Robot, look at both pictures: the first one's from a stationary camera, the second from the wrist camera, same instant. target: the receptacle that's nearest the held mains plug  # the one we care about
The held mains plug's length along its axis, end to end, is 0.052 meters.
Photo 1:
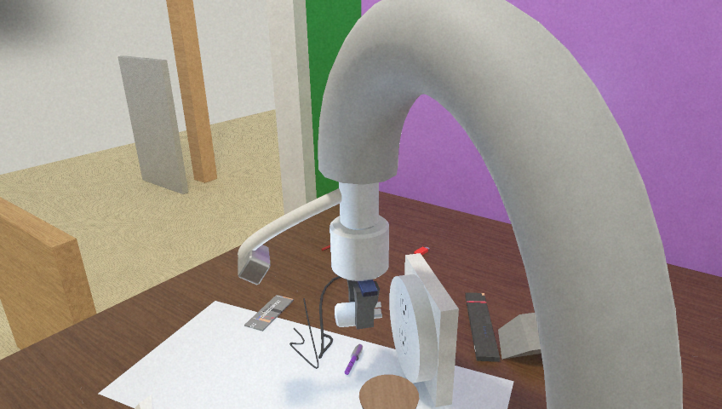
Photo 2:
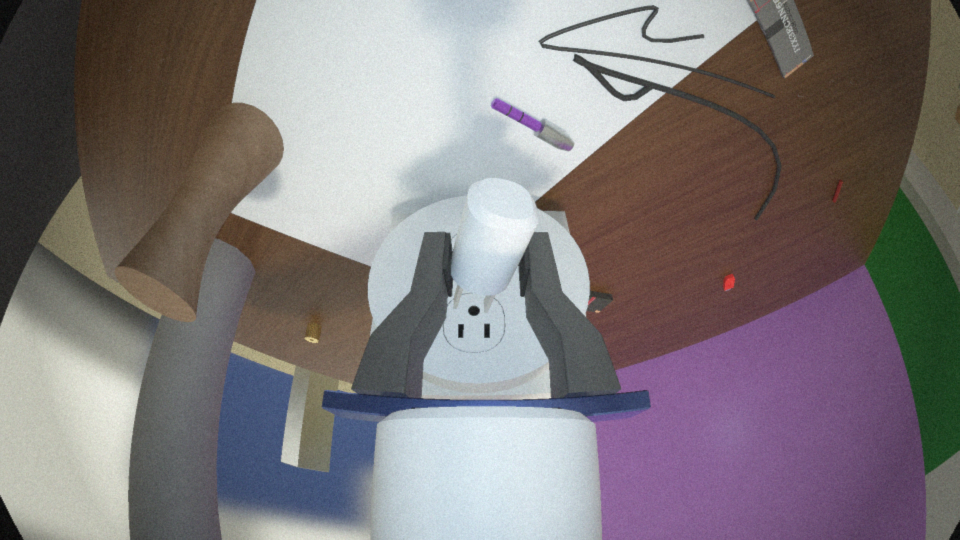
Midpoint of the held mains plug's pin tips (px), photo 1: [381, 311]
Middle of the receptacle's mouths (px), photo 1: [404, 308]
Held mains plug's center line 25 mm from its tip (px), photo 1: [359, 313]
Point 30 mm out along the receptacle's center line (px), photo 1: [378, 312]
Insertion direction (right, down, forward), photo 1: [0.98, -0.10, 0.19]
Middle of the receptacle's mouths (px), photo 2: [473, 321]
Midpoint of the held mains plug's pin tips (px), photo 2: [470, 295]
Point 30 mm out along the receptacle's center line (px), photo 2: [471, 289]
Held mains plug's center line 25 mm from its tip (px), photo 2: [484, 255]
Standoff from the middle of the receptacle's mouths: 2.66 cm
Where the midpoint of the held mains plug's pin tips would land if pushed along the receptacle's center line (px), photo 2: [472, 322]
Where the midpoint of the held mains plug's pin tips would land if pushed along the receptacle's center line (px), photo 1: [404, 308]
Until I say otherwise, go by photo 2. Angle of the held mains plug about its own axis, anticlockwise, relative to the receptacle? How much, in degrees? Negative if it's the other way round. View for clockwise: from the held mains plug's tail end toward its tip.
-1
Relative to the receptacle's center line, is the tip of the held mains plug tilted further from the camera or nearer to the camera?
Nearer
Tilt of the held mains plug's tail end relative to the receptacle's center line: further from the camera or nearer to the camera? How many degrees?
6° further
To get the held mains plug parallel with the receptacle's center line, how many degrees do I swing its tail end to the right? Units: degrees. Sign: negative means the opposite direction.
-15
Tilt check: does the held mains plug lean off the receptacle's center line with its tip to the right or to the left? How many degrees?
15° left
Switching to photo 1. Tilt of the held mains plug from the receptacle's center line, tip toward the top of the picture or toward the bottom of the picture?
Down
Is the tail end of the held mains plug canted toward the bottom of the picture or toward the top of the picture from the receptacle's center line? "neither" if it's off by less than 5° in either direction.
neither
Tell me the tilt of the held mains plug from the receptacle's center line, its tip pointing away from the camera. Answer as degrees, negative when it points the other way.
-16
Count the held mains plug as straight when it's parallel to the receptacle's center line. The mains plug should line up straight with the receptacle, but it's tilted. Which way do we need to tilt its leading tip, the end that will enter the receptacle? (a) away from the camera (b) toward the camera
a
